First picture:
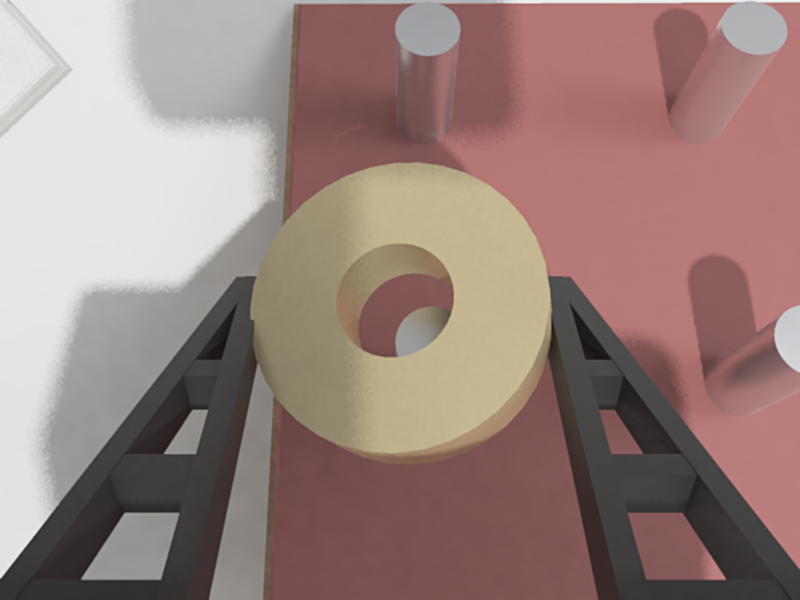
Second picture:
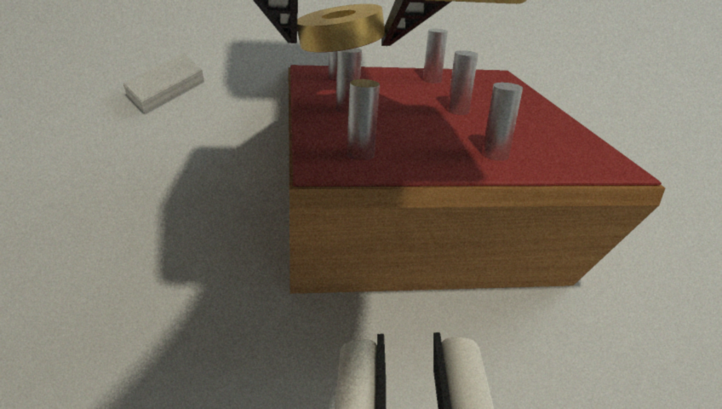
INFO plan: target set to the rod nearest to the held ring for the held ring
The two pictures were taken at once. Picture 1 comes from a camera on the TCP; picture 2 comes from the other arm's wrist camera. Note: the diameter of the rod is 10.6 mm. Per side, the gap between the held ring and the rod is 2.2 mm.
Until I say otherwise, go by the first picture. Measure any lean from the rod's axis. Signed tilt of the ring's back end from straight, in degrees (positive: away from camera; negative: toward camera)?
-2°
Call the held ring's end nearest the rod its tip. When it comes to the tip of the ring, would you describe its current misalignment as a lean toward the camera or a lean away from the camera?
Away
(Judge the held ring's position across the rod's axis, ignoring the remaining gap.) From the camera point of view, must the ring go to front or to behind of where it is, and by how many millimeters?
To front, 1.1 mm
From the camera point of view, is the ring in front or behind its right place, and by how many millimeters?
Behind, 1.1 mm
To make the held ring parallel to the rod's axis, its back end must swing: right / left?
right
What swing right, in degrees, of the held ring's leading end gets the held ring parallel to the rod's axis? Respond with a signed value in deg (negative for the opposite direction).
-12
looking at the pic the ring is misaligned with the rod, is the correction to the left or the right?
to the right
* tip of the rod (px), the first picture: (433, 342)
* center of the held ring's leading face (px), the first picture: (411, 324)
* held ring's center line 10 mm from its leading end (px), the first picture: (395, 301)
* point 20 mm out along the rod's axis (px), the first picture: (439, 293)
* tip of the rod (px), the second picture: (349, 49)
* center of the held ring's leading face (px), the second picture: (342, 39)
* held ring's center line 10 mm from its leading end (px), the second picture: (339, 16)
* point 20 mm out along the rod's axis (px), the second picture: (351, 1)
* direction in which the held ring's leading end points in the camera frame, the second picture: [0.15, 0.86, 0.50]
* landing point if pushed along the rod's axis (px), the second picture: (342, 48)
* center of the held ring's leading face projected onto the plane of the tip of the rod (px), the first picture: (411, 333)
